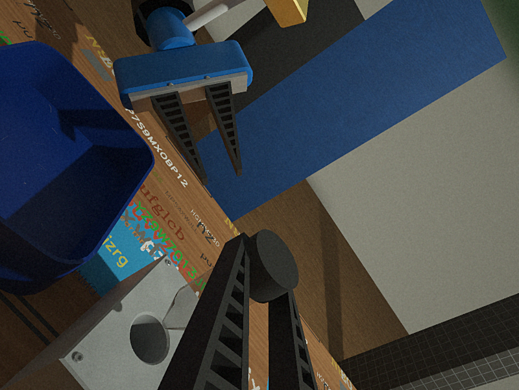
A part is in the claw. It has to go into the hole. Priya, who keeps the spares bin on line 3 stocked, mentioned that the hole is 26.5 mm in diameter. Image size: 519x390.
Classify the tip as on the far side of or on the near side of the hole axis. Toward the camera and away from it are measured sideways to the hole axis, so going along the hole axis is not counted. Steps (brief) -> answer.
Tip at (166, 323), hole at (150, 337)
Gap along the axis ≈ 19.0 mm
Pushed straight in, it lands at (141, 336)
Its miss has a component of 8.5 px to the near side
Scale that way ≈ 1.42 px/mm
Offset = 8.5 / 1.42 = 6.0 mm
Final answer: near side

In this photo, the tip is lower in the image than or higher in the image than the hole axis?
higher

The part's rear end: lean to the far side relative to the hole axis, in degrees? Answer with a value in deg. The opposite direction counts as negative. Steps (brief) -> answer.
Tip at (166, 323)
50 mm back along its center line: (234, 283)
If it were straight, that would be at (242, 284)
The difference has a component of 5.8 px to the near side
At about 1.03 px/mm, that's 5.8 / 1.03 = 5.6 mm
Its rear end leans asin(5.6 / 50) = 6° that way, so its tip points to the far side
Final answer: -6

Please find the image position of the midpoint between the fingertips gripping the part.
(259, 262)

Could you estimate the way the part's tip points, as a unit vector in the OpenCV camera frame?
[-0.75, 0.53, 0.41]

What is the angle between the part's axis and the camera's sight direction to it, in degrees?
42°

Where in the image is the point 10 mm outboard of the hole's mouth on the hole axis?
(163, 330)

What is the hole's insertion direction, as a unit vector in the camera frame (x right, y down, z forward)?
[-0.81, 0.50, 0.31]

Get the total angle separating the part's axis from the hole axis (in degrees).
7°
